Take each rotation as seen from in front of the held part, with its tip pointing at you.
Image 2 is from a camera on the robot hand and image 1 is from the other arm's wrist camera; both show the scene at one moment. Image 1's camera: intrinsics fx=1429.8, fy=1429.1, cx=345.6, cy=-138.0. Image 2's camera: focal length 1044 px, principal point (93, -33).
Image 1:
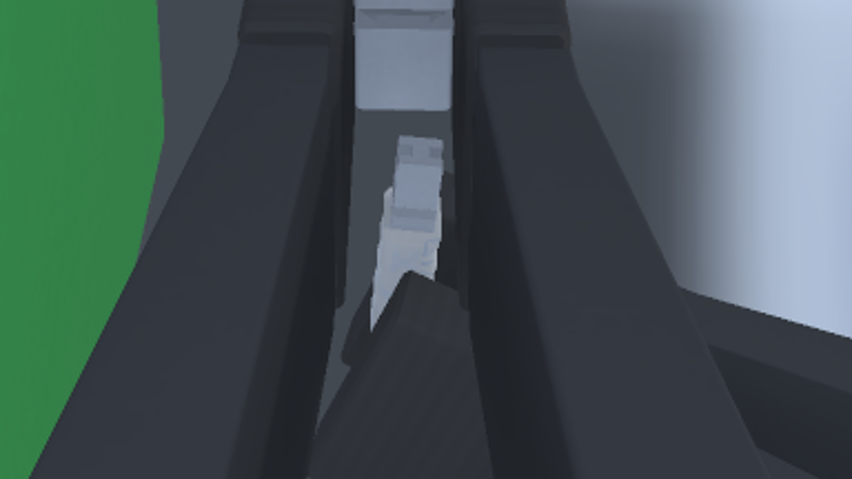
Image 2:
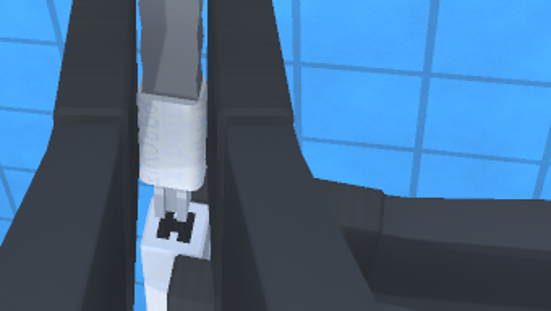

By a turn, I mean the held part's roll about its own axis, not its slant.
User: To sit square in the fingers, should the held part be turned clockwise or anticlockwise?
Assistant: Clockwise
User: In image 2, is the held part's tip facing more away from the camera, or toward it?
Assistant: Away
